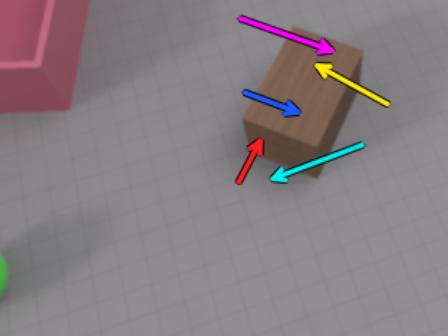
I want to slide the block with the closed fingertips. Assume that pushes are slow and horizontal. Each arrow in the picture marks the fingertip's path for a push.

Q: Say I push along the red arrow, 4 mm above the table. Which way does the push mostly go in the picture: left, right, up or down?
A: up

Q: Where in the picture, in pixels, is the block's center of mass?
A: [305, 102]

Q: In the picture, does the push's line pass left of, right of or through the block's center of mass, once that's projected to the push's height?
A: Left of it

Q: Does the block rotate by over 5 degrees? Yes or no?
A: Yes
